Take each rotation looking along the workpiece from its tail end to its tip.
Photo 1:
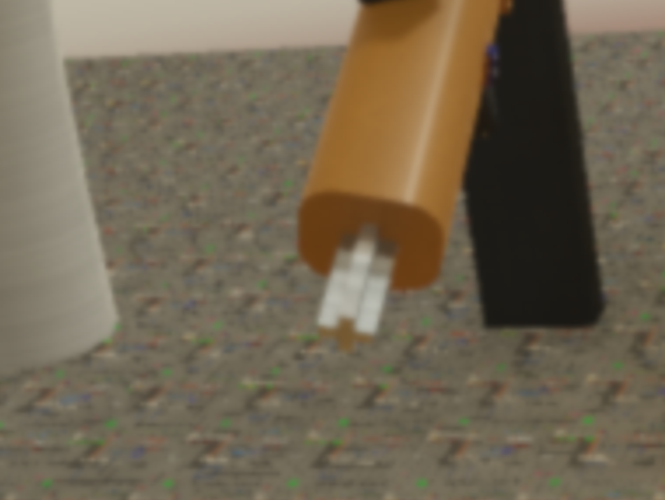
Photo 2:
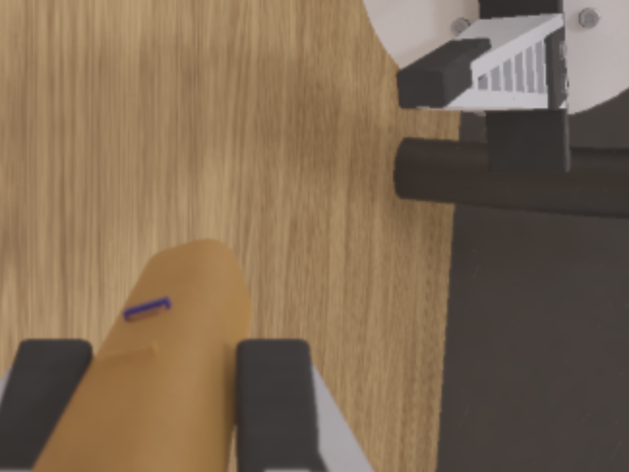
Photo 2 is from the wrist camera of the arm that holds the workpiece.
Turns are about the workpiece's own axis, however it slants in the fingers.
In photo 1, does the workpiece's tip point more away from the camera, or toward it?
toward
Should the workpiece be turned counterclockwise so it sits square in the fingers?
no
